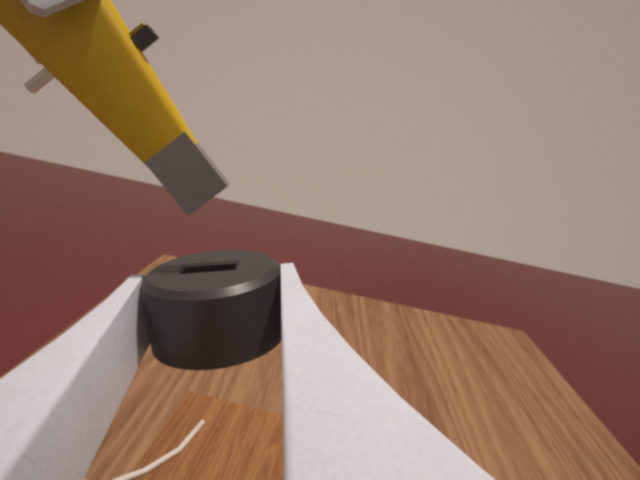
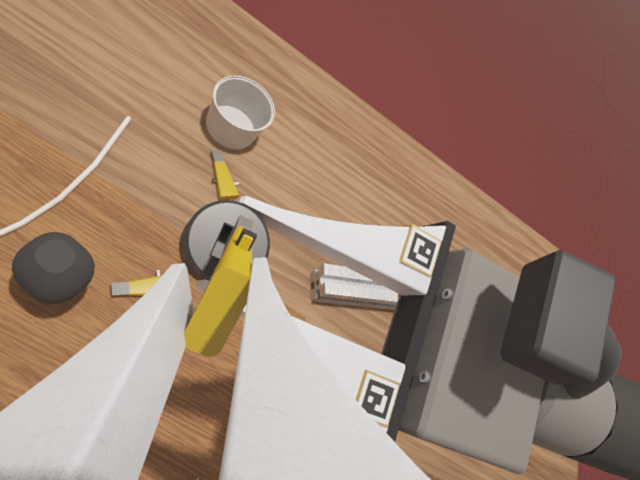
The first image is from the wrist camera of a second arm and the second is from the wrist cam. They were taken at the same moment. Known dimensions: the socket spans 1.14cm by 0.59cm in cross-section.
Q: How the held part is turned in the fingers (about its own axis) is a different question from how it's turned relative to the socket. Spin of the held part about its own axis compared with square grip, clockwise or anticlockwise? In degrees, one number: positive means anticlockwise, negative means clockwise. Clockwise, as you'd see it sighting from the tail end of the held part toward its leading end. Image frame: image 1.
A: -31.8
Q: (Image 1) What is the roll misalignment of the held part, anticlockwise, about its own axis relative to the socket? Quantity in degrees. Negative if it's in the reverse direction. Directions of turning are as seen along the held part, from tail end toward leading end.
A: -0.4
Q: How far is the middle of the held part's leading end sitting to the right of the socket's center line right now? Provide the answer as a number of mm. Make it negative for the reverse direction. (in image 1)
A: 1.8
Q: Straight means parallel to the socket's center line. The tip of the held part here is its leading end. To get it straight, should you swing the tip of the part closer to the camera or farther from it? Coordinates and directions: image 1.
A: farther
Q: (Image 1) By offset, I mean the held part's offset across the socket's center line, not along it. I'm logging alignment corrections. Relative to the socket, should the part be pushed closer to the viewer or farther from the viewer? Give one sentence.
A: It should be pushed farther from the viewer.
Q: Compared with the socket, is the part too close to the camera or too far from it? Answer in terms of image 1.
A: Too close
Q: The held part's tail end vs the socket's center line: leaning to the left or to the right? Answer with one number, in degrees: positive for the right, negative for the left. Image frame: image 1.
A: -31.8
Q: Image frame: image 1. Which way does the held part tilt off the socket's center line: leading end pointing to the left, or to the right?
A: right
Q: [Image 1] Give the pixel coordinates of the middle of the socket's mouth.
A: [208, 266]
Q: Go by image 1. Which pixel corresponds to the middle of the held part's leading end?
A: [209, 200]
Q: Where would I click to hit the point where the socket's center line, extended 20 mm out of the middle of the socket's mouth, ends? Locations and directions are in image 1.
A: [197, 174]
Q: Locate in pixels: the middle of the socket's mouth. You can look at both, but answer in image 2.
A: [226, 242]
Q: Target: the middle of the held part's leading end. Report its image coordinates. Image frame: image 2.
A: [239, 231]
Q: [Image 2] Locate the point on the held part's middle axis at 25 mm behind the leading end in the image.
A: [231, 262]
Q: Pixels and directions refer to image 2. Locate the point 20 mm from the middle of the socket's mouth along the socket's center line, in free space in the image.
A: [240, 233]
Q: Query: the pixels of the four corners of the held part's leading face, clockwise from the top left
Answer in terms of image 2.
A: [240, 214], [253, 221], [239, 247], [226, 241]
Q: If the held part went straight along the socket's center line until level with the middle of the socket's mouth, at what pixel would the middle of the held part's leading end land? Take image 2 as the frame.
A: [229, 238]
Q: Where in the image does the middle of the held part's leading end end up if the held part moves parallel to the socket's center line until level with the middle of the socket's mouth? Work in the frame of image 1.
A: [217, 266]
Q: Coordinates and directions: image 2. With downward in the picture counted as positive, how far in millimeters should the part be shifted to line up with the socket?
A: +1.6 mm
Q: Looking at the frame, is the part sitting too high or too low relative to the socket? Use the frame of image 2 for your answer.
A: Too high
